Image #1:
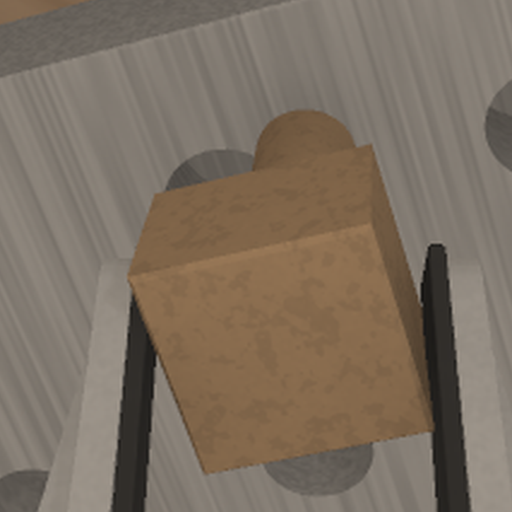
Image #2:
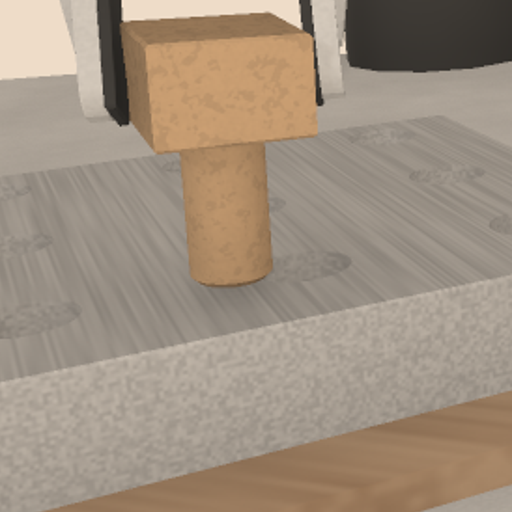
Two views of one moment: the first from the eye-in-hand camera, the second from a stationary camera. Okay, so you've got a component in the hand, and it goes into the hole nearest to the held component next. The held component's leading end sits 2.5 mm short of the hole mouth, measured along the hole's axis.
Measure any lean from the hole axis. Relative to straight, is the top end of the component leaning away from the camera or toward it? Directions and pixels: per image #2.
It leans 2 degrees toward the camera.
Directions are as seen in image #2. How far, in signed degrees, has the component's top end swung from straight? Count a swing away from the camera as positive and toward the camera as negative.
-2°
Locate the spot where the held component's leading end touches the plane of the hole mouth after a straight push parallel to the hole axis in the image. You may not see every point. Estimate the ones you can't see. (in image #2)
(234, 291)
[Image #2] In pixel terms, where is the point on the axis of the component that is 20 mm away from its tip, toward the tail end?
(222, 147)
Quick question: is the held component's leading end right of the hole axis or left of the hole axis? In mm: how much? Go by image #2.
10.6 mm left
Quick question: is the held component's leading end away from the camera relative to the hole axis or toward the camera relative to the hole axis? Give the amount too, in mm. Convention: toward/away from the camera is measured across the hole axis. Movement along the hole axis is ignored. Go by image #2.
8.0 mm toward
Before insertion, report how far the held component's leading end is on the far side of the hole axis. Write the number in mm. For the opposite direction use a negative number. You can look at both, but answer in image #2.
-8.0
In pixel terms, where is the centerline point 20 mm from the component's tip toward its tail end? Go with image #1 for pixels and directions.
(295, 246)
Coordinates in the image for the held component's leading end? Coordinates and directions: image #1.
(306, 151)
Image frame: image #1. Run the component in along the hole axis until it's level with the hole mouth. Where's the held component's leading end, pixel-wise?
(306, 141)
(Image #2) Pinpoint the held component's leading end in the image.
(232, 275)
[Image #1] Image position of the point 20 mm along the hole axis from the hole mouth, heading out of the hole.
(211, 306)
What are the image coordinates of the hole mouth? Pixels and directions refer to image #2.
(303, 266)
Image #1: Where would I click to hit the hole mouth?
(225, 203)
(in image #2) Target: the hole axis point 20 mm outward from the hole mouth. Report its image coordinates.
(290, 144)
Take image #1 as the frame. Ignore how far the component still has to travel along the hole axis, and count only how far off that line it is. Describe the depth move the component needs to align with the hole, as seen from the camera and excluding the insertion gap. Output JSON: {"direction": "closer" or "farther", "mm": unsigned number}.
{"direction": "farther", "mm": 9.6}
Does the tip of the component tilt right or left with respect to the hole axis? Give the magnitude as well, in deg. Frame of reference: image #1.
2 degrees right
